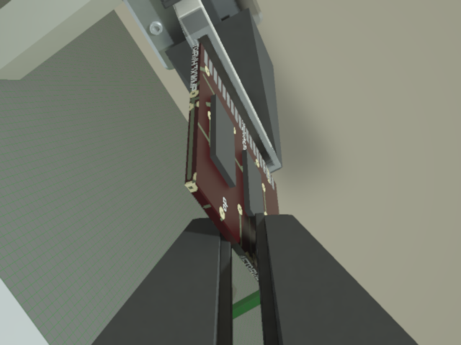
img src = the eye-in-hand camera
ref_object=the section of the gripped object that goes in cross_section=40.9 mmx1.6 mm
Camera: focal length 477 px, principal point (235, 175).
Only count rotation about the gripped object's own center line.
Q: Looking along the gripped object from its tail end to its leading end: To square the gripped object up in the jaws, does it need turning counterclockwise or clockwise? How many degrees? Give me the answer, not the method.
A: Clockwise, 20 deg

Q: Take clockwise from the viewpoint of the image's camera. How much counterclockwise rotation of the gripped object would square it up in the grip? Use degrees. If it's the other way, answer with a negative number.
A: -20

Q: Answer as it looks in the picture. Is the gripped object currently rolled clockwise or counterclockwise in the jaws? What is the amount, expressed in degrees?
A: Counterclockwise, 20 deg

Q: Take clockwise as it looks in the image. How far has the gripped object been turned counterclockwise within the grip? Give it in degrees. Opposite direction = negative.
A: 20
